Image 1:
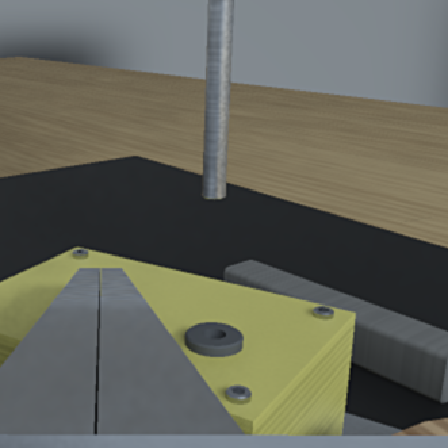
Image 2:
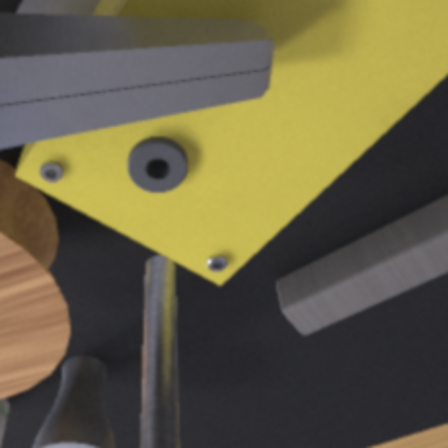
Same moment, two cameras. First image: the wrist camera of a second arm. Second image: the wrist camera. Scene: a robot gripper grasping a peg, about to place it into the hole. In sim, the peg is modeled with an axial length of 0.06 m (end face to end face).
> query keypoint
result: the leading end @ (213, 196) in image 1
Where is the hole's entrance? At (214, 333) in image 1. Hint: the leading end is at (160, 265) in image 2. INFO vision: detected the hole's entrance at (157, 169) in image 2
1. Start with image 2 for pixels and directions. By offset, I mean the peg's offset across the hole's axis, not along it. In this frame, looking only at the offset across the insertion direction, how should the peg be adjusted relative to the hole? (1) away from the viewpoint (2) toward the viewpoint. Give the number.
1
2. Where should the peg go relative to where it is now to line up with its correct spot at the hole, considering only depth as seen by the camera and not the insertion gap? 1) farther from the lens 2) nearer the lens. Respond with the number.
1
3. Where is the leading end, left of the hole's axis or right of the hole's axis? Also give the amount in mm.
Right, 0.5 mm
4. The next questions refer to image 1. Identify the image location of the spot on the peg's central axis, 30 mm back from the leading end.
(219, 36)
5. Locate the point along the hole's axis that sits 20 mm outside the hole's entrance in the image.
(217, 243)
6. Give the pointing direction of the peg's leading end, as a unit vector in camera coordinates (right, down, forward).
[0.02, 0.94, 0.34]
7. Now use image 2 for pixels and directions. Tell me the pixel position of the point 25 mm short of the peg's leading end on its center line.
(160, 398)
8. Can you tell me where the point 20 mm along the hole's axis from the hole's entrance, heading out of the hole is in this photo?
(157, 233)
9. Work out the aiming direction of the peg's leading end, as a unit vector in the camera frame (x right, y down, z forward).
[0.00, -0.67, 0.75]
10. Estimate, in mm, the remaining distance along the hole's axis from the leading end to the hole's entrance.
29.5 mm
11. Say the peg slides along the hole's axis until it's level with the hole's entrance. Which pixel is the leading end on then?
(160, 164)
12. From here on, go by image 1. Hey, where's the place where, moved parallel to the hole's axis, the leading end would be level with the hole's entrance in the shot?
(208, 332)
